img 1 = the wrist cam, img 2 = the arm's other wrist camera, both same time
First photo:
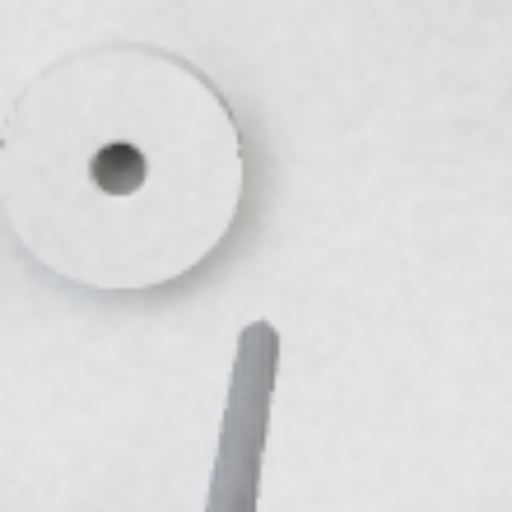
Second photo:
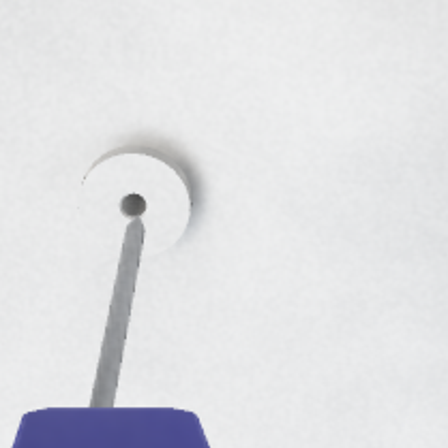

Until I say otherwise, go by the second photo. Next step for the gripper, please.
Swing the held part's tail end 5.4° to the near side, pivoting on its tip. Move the held part 0.6 mm left and 6.7 mm to the far side. Then guide it straight in.
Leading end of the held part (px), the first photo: (262, 322)
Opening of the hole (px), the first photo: (120, 171)
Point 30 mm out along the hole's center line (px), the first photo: (117, 384)
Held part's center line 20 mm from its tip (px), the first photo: (232, 494)
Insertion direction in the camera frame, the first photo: [-0.01, -0.12, 0.99]
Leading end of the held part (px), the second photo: (138, 215)
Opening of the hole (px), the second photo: (134, 206)
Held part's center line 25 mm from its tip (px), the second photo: (109, 366)
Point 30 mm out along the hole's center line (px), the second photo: (101, 338)
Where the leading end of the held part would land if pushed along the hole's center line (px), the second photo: (153, 151)
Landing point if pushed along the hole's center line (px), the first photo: (249, 207)
